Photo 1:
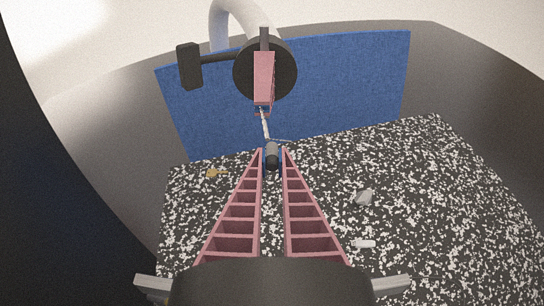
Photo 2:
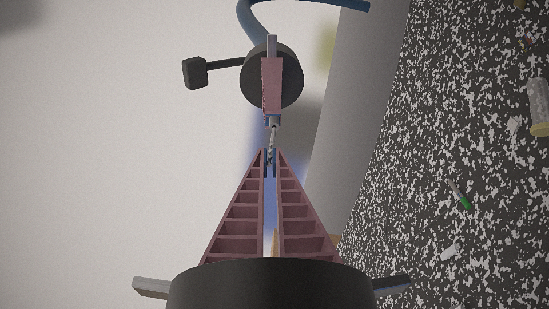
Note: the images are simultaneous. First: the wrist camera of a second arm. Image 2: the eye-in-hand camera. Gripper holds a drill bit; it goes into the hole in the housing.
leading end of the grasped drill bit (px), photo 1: [267, 139]
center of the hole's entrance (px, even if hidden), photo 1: [272, 146]
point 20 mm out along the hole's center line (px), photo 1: [272, 131]
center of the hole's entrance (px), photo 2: [274, 127]
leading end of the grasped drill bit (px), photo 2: [274, 129]
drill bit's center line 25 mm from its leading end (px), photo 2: [272, 142]
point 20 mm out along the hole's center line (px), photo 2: [274, 140]
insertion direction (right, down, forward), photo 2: [-0.02, -0.60, 0.80]
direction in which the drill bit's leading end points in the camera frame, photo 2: [0.06, -0.49, 0.87]
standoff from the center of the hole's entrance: 8.4 mm
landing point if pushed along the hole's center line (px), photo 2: [274, 124]
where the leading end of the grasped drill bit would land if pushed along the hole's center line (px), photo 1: [267, 146]
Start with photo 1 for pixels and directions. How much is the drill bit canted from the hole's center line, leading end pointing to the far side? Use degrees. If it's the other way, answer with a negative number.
4.4
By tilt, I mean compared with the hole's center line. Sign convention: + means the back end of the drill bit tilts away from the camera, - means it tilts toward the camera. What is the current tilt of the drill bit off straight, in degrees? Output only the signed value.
-4.4
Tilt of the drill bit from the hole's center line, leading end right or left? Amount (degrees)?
right, 7.8°
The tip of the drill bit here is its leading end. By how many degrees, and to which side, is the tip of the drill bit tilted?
7.8° to the right
